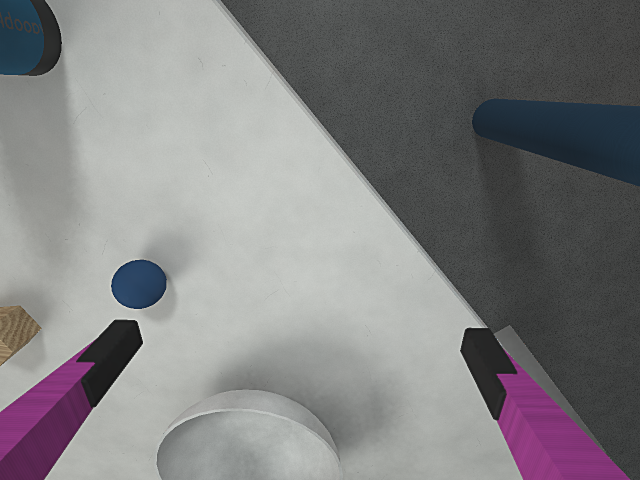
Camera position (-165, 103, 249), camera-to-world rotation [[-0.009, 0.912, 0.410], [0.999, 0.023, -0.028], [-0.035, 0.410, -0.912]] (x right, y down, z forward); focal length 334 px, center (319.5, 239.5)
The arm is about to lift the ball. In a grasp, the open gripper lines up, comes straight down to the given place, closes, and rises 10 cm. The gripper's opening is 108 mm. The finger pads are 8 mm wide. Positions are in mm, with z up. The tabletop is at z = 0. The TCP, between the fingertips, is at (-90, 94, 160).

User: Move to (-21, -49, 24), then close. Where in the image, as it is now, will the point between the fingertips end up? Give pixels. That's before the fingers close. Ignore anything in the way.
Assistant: (139, 283)

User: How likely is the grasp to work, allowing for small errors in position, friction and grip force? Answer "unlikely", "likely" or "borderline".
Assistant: likely
